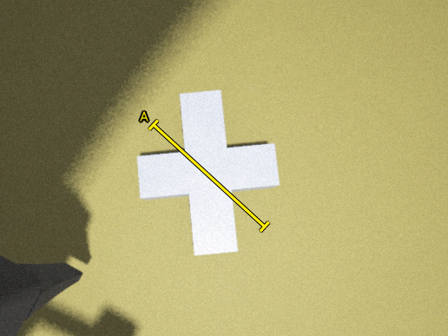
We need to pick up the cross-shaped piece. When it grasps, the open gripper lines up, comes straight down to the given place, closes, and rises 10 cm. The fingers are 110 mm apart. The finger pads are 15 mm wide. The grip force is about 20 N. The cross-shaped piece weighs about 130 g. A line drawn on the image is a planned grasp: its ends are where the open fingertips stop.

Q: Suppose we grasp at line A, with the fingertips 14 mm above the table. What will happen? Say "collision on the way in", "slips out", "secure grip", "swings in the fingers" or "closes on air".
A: secure grip
